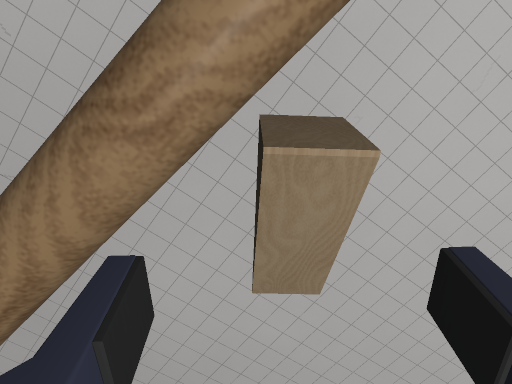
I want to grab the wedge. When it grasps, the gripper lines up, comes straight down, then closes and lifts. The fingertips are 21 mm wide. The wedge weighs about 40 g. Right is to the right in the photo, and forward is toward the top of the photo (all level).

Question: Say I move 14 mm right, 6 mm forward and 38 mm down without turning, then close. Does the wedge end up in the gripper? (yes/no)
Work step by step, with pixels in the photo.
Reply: Open fingertips: (211, 206) and (422, 201)
Their height above the table: 19 mm
Way in: clear.
The fingers overlap it by 16 mm from their tips.
Width at the pads: 32 mm
Once gripped, the pads press on it head-on.
Weight: about 40 g
Center of mass: (299, 201), 1 mm horizontally from the middle of where it's gripped
The pads can hold that.
Answer: yes

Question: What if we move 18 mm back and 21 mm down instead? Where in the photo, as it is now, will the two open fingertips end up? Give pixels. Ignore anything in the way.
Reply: (171, 286) and (393, 280)

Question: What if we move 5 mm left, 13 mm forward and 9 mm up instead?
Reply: (115, 266) and (441, 257)
